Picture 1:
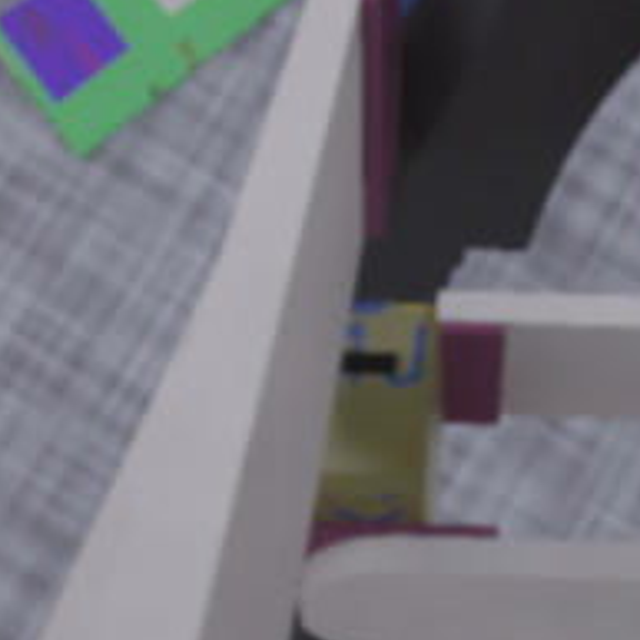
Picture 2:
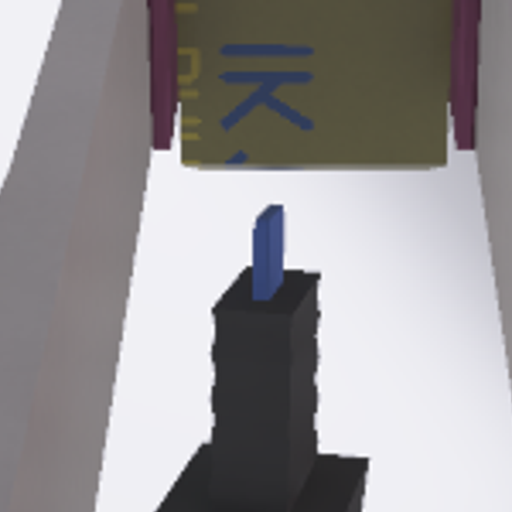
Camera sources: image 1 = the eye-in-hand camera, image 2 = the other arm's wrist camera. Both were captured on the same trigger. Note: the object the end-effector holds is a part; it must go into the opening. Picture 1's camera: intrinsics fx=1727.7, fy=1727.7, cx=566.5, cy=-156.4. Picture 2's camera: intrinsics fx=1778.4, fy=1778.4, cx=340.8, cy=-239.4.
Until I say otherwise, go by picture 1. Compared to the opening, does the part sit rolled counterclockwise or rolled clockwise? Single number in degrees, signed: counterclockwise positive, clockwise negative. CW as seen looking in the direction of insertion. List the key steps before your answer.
Across its tip, its midline runs from (330, 306) to (378, 307)
Matched to the opening, that would run from (330, 301) to (378, 312)
So it's rolled about 12° counterclockwise
Final answer: 12

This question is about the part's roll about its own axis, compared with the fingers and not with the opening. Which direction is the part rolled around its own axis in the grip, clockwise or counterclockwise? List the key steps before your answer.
Across its tip, its midline runs from (330, 306) to (378, 307)
Square in the fingers, that would run from (330, 301) to (378, 312)
So it's rolled about 12° counterclockwise
Final answer: counterclockwise

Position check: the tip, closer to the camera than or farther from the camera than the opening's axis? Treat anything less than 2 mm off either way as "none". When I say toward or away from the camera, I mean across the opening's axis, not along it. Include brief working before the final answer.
Picture 1: tip at (354, 306), opening at (364, 362)
Picture 2: tip at (269, 211), opening at (283, 130)
Let g be the gap along the axis, d the offset away from picture 1's camera, and s the offset to the right in picture 1
s ≈ -0.5 mm
In picture 1 it looks 6.0 mm out along the axis: 0.5 g + 0.87 d = 6.0
In picture 2 it looks 7.5 mm out along the axis: 0.83 g - 0.11 d + 0.54 s = 7.5
Solving: g = 9.5 mm, d = 1.4 mm
Final answer: none

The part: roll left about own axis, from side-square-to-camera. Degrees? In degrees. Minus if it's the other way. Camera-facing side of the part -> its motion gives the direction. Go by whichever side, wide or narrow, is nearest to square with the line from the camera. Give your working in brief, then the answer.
Across its tip, its midline runs from (330, 306) to (378, 307)
Square to the camera, that would run from (333, 294) to (375, 319)
So it's rolled about 34° right
Final answer: -34
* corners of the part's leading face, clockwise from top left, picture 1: (329, 300), (377, 301), (379, 313), (331, 312)
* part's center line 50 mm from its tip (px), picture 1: (518, 30)
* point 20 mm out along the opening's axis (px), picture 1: (354, 264)
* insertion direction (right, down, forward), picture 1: [-0.03, 0.72, 0.69]
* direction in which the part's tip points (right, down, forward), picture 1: [-0.38, 0.68, 0.63]
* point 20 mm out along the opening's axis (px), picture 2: (283, 306)
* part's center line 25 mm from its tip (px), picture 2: (265, 471)
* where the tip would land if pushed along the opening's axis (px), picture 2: (268, 126)
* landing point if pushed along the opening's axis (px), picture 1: (359, 351)
